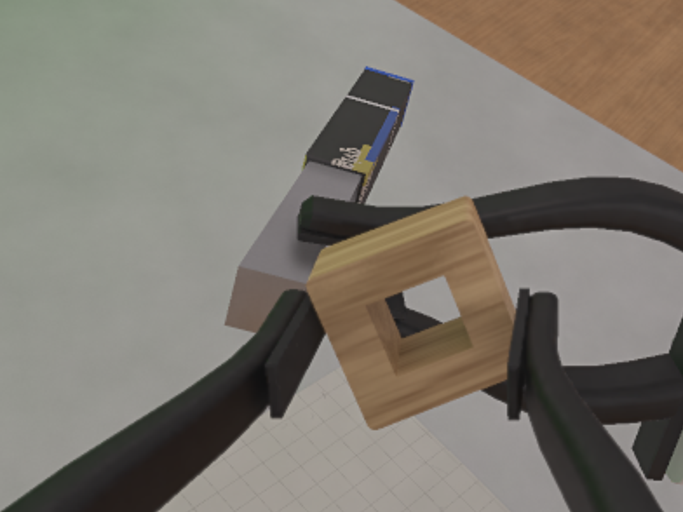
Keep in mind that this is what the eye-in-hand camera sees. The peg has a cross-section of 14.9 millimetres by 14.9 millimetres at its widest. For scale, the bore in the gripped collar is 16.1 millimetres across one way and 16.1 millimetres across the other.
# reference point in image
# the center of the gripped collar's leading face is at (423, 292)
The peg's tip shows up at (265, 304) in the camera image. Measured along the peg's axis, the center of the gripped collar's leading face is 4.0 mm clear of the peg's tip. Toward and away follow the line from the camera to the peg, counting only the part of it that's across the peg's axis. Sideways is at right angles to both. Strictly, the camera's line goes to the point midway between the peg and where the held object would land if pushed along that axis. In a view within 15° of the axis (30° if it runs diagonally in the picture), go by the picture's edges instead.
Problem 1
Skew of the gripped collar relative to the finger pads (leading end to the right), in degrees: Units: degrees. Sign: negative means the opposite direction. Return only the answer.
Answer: -8
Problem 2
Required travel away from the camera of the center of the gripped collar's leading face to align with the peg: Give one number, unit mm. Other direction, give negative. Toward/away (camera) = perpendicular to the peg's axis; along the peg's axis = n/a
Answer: 18.1
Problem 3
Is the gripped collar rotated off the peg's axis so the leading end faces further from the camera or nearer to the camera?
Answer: Further
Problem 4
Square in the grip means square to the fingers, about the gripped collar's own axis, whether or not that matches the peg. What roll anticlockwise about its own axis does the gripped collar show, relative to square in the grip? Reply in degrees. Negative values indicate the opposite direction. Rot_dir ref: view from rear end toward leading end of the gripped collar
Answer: 20
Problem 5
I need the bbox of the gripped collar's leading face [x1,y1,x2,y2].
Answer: [317, 193, 524, 389]
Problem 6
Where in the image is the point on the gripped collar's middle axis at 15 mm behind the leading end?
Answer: (421, 317)
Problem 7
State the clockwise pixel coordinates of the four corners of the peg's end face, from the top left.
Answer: (238, 266), (307, 283), (292, 342), (224, 325)
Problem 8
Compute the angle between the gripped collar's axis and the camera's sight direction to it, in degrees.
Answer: 20°
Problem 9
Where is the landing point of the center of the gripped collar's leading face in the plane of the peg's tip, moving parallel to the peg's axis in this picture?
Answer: (425, 284)
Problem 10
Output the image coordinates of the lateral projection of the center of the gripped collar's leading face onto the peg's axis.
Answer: (260, 313)
